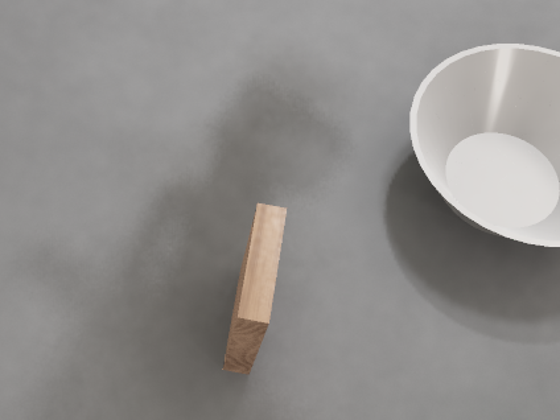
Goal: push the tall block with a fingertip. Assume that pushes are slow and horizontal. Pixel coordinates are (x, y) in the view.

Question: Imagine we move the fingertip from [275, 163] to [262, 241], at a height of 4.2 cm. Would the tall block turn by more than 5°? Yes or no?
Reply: No
